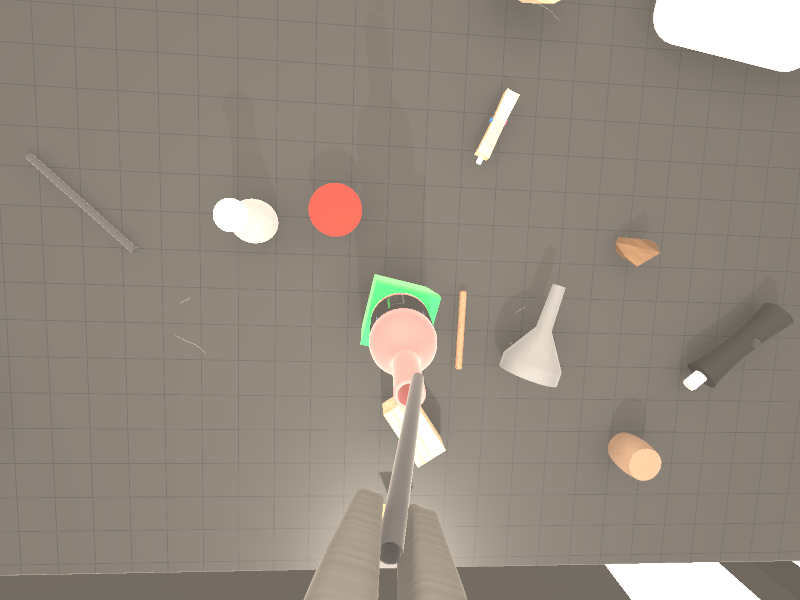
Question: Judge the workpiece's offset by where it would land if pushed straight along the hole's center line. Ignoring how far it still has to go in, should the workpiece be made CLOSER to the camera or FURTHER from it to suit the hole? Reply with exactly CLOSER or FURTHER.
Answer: FURTHER

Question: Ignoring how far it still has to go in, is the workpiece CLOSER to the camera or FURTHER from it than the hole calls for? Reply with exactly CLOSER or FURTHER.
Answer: CLOSER

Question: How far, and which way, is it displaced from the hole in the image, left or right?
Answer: 3.8 mm right

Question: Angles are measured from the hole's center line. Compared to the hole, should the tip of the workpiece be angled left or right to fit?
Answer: Left.

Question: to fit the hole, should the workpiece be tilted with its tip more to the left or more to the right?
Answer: left

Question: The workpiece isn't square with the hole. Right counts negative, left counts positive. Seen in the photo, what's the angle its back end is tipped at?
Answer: 7°

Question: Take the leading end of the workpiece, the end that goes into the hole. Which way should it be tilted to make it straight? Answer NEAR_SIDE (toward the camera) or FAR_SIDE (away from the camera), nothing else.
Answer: NEAR_SIDE

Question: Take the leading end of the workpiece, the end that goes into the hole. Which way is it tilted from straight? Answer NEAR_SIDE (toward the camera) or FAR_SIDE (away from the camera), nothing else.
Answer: FAR_SIDE

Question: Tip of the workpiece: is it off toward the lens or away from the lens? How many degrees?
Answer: Away from the lens, 6°
